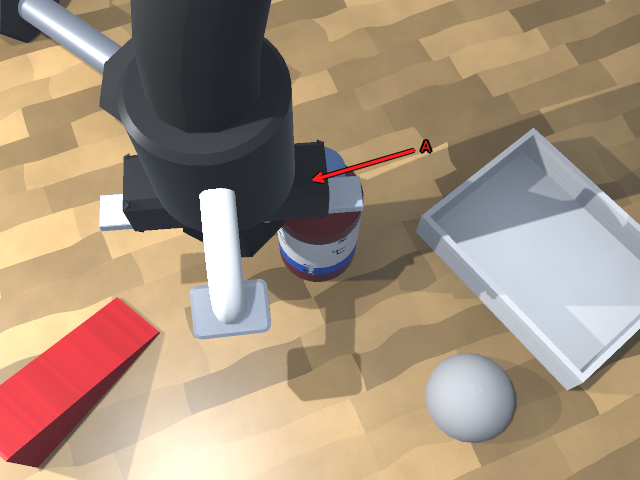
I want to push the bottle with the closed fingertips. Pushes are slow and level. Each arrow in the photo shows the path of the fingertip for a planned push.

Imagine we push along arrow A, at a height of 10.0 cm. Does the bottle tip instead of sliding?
Yes.

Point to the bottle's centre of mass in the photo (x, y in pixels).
[318, 217]
